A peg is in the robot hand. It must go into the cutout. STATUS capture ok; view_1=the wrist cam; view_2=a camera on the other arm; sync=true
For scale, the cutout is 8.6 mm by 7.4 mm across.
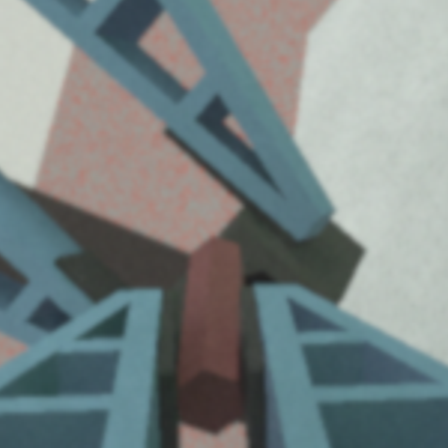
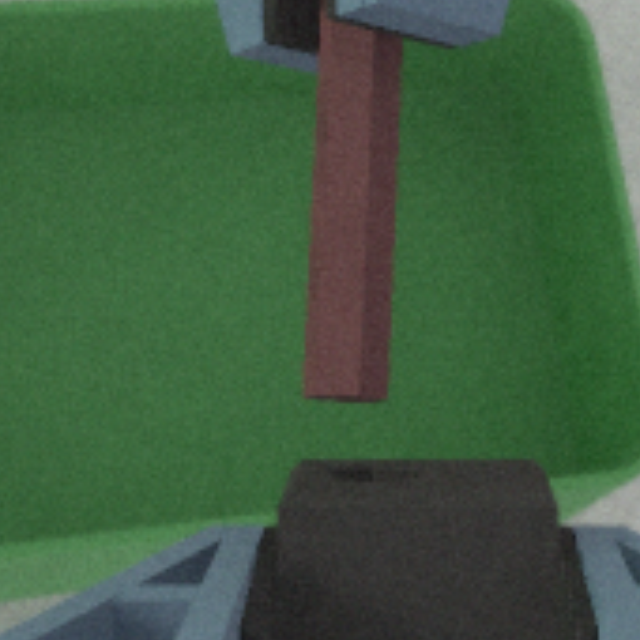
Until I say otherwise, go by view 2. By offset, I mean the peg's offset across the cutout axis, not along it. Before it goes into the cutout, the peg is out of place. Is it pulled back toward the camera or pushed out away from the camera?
Pulled back
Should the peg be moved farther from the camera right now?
Yes
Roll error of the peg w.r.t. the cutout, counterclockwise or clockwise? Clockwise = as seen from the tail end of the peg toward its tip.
Counterclockwise
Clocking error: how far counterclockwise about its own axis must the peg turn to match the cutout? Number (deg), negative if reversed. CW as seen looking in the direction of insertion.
-20
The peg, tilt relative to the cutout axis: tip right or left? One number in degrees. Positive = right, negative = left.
-3
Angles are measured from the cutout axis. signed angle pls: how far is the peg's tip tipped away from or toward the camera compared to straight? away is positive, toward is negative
-13°
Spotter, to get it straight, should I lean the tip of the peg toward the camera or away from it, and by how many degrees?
Away from the camera, 13°
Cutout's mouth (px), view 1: (257, 301)
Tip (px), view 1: (217, 261)
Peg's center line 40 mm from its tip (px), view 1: (210, 380)
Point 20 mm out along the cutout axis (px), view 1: (234, 328)
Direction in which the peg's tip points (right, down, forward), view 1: [0.02, -0.20, 0.98]
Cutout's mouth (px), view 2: (372, 473)
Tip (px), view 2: (344, 398)
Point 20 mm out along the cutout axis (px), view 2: (371, 246)
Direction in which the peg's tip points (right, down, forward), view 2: [-0.04, 0.99, -0.16]
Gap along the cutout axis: 7.6 mm
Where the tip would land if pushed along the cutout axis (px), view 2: (345, 488)
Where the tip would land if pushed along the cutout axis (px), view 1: (226, 254)
